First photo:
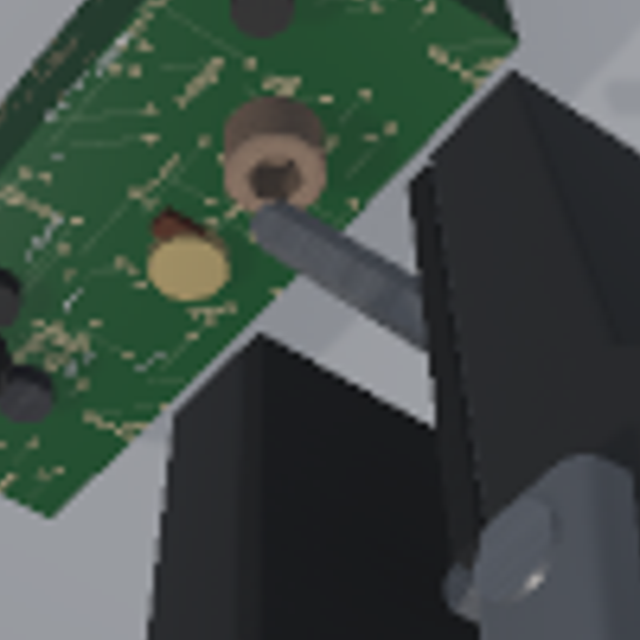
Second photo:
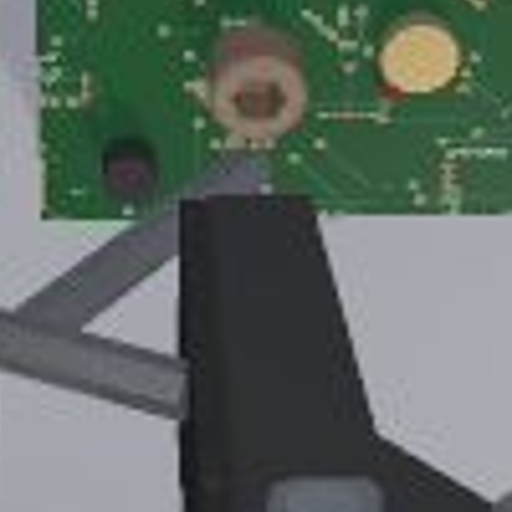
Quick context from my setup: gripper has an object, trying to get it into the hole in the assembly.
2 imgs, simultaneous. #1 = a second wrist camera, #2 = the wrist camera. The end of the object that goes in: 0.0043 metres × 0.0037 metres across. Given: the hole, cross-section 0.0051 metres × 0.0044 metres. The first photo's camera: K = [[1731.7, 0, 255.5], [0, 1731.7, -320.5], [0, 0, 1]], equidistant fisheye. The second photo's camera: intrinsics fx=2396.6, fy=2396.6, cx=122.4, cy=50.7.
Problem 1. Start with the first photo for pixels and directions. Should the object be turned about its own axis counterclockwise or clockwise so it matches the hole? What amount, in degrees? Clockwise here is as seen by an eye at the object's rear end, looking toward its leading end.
Can't tell exactly from this view: somewhere between 3° clockwise and 25° counterclockwise. I'd look again from closer, or from another side.
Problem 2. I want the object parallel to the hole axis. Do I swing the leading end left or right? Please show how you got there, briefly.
Leading end at [271, 222]
20 mm back along its center line: [405, 305]
If it were straight, that would be at [277, 394]
The difference has a component of 130.6 px right
At about 14.64 px/mm, that's 130.6 / 14.64 = 8.9 mm
Its rear end leans asin(8.9 / 20) = 26° that way, so its leading end points left
So: Right
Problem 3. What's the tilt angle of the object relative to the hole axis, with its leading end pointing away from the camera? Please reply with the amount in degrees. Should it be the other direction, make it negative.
17
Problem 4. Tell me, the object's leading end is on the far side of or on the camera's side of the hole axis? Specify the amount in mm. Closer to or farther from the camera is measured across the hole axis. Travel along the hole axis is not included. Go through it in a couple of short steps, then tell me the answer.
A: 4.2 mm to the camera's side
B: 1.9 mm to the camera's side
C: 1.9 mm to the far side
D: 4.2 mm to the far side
The first photo: leading end at [271, 222], hole at [275, 178]
The second photo: leading end at [251, 166], hole at [258, 100]
Let g be the gap along the axis, d the offset away from the first photo's camera, and s the offset to the right in the first photo
s ≈ -0.4 mm
In the first photo it looks 3.5 mm out along the axis: 0.58 g + 0.81 d = 3.5
In the second photo it looks 5.6 mm out along the axis: 0.52 g - 0.43 d - 0.73 s = 5.6
Solving: g = 8.7 mm, d = -1.9 mm
So: B
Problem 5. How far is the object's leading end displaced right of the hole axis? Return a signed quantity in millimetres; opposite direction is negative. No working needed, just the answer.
-0.4
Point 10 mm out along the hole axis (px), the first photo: [277, 252]
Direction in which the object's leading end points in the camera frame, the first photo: [-0.45, -0.02, 0.89]
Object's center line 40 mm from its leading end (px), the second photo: [17, 342]
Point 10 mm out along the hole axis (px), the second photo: [267, 160]
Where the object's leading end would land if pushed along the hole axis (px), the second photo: [244, 114]
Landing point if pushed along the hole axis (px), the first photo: [269, 160]
